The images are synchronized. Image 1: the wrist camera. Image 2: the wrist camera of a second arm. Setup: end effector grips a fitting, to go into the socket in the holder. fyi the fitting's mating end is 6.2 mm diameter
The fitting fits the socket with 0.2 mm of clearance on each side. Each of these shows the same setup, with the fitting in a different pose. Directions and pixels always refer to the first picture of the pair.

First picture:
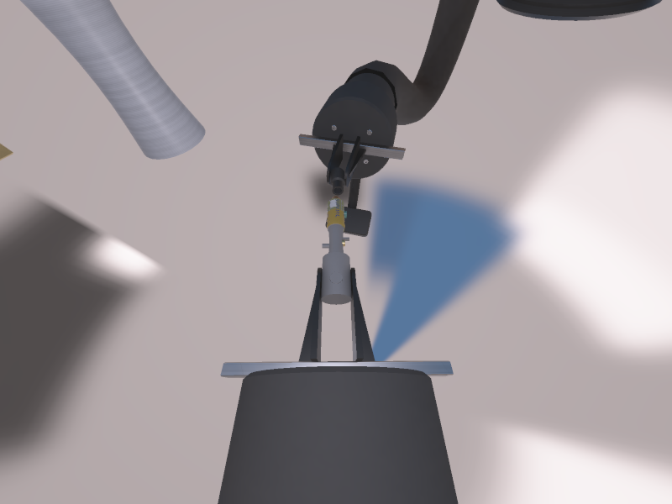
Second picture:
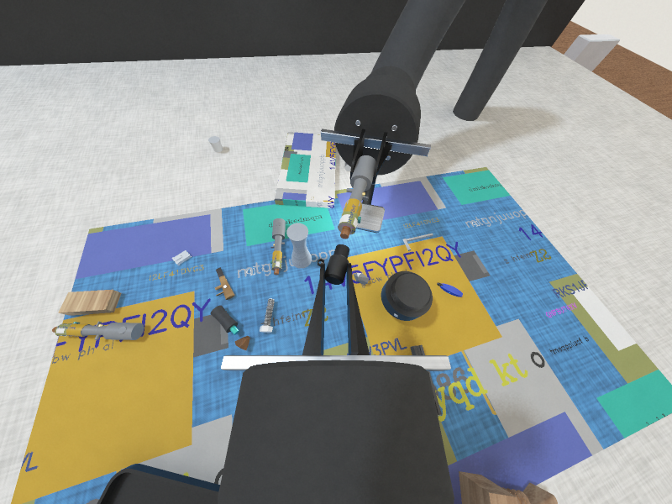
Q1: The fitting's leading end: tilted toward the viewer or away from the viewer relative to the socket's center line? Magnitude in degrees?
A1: 0 degrees
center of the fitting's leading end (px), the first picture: (335, 198)
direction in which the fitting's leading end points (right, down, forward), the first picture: [-0.01, -0.83, 0.56]

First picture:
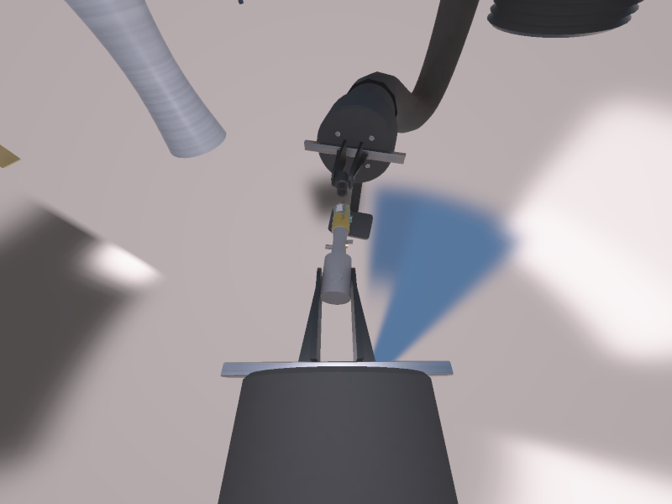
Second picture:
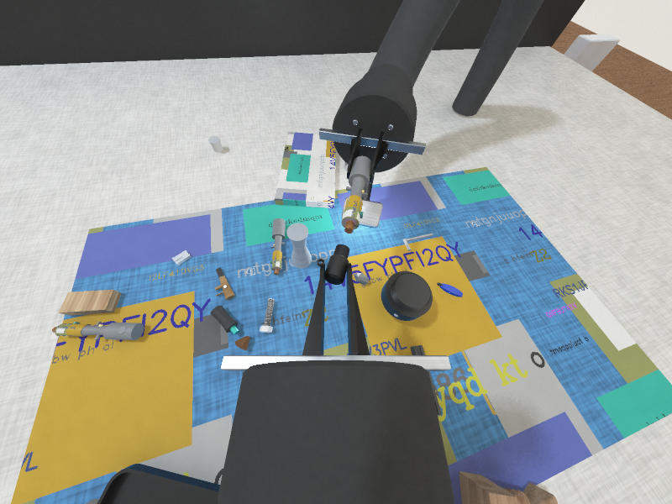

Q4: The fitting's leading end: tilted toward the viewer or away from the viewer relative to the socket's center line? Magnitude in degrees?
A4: 3 degrees away
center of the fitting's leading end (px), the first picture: (342, 204)
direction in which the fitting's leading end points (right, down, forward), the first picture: [0.07, -0.77, 0.63]

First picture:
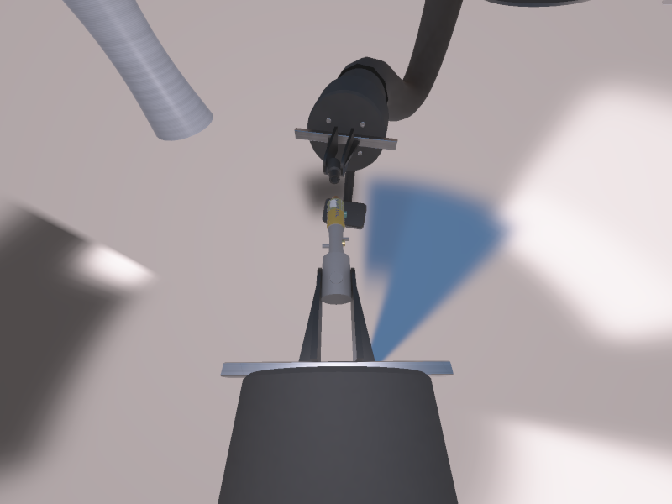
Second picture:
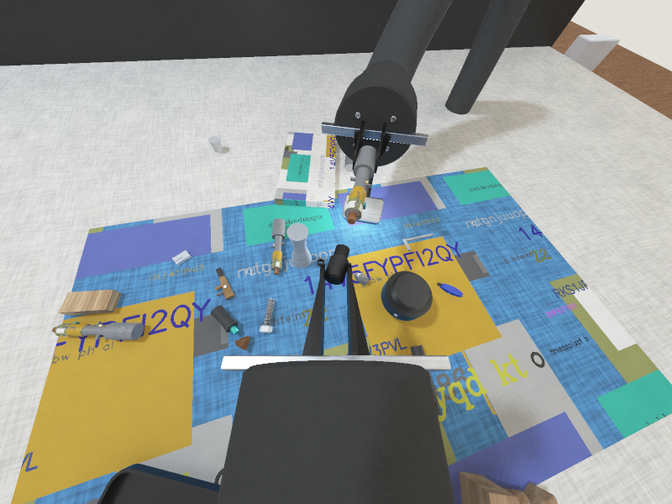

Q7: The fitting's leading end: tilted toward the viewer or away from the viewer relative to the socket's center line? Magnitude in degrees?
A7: 0 degrees
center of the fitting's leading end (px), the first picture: (335, 198)
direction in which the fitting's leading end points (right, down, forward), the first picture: [-0.01, -0.83, 0.56]
